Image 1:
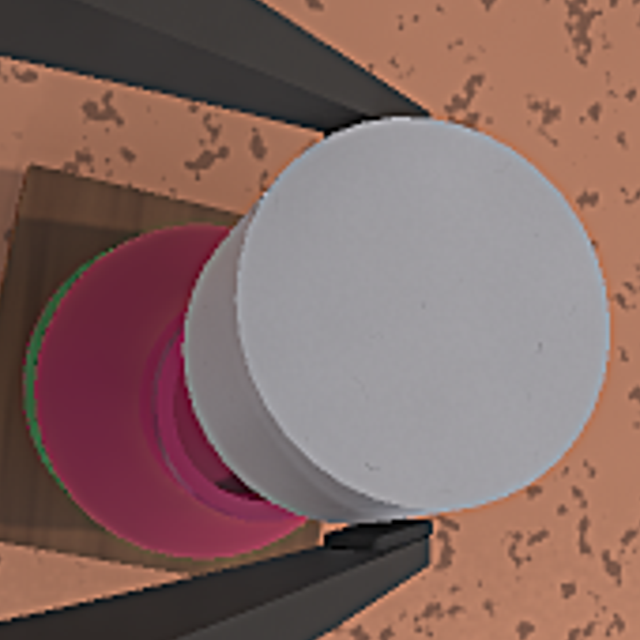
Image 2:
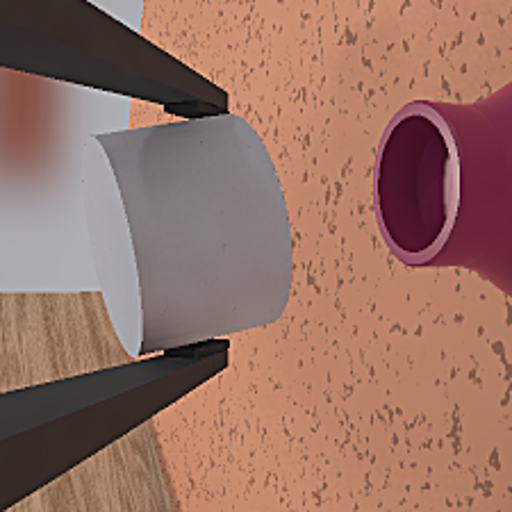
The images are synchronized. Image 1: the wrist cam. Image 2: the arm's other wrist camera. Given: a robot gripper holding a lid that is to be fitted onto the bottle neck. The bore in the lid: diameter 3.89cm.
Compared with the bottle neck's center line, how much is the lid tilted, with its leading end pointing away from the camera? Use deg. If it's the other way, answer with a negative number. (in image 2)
1

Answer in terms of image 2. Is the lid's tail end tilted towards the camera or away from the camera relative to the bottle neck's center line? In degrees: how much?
Towards, 1°

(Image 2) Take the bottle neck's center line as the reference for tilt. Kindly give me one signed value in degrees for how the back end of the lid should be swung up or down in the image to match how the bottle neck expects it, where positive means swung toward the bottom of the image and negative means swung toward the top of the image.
-11°

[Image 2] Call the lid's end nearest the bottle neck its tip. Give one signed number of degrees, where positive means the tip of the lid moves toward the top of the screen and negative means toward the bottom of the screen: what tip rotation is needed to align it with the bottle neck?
-11

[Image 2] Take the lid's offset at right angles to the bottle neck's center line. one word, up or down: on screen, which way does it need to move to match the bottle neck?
up

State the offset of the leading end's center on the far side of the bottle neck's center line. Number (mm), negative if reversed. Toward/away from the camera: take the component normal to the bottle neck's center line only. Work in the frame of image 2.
-1
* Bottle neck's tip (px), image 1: (269, 404)
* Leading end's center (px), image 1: (349, 354)
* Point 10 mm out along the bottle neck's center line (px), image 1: (287, 407)
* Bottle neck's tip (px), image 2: (412, 183)
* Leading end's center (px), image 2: (245, 219)
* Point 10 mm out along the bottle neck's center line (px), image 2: (374, 182)
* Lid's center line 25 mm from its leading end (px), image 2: (126, 243)
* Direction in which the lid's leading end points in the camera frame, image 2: [0.94, -0.19, 0.29]
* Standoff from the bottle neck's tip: 40 mm
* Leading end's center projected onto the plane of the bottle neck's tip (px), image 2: (413, 220)
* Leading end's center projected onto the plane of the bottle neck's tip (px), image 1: (266, 351)
